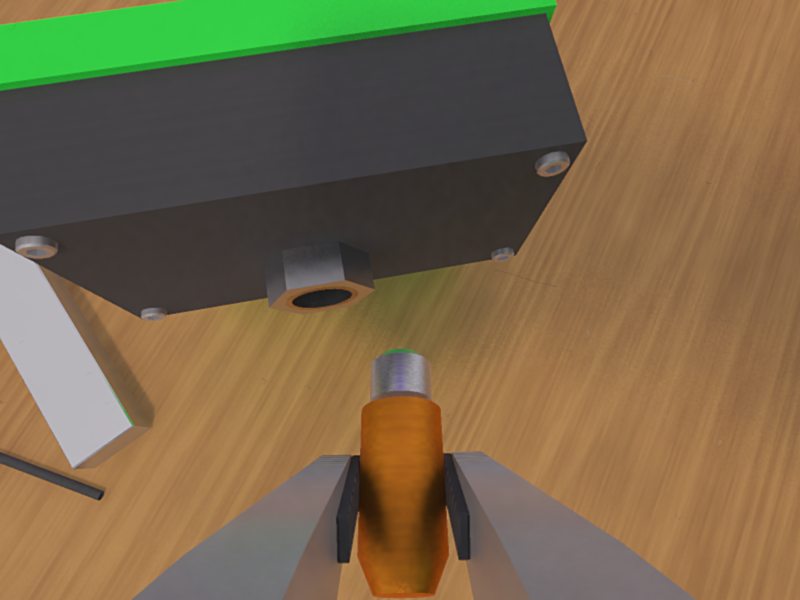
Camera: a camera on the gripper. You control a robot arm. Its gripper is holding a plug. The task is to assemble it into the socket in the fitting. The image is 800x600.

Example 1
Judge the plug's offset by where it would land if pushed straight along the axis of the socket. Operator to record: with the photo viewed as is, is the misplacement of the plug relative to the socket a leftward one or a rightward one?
Rightward
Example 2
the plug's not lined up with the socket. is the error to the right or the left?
to the right
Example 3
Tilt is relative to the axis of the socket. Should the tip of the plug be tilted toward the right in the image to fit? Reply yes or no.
no
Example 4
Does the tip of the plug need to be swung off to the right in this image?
No.
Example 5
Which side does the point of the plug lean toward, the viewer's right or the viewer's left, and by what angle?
The viewer's right, 10°
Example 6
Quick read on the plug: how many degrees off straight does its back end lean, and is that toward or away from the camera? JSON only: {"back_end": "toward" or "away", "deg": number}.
{"back_end": "toward", "deg": 17}
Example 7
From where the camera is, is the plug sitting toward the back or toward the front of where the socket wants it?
back
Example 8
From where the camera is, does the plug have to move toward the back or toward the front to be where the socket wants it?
front
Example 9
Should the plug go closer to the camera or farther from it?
Closer
